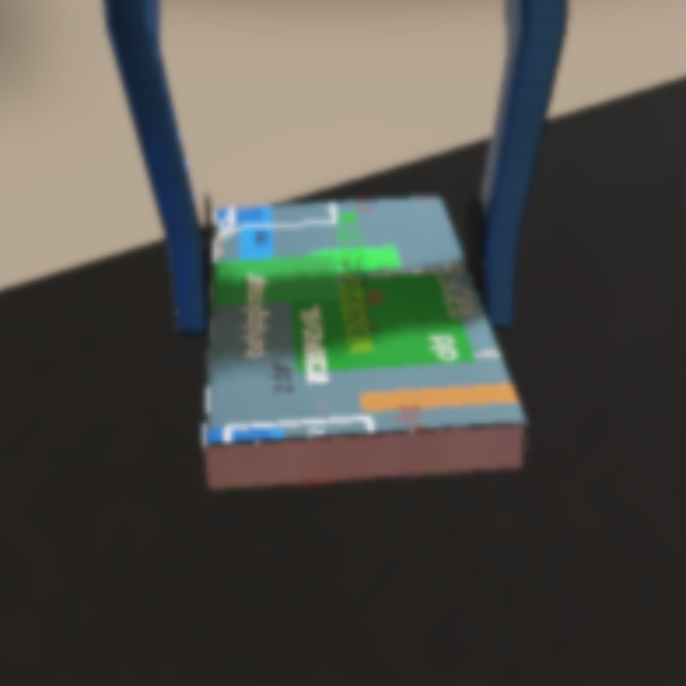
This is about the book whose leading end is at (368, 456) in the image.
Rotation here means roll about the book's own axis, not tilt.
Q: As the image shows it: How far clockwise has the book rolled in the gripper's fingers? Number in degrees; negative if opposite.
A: -3
